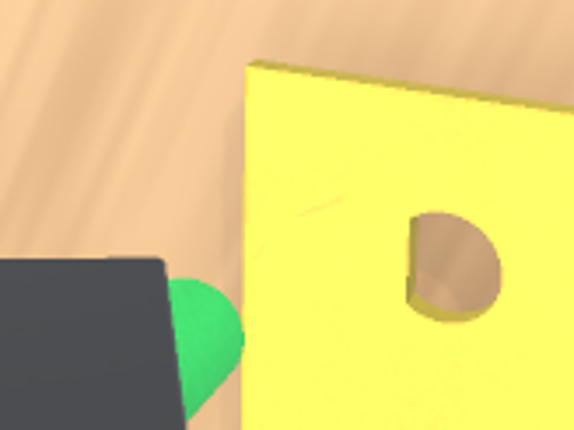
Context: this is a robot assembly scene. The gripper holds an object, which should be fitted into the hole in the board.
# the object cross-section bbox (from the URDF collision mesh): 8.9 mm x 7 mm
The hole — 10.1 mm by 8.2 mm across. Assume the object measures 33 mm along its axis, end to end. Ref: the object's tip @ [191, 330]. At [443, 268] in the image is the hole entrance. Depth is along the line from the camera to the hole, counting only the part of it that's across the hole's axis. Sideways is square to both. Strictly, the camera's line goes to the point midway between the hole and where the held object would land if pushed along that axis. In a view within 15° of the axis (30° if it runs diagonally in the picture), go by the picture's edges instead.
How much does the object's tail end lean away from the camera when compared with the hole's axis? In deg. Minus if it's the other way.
-7

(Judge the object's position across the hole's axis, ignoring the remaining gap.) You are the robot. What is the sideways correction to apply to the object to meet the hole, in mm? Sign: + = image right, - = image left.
+11 mm

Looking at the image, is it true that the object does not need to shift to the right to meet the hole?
No
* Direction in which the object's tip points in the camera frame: [0.39, -0.23, 0.90]

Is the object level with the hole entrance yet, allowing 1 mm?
No
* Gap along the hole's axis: 23 mm
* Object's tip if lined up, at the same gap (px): [348, 381]
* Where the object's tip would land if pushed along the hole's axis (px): [301, 225]
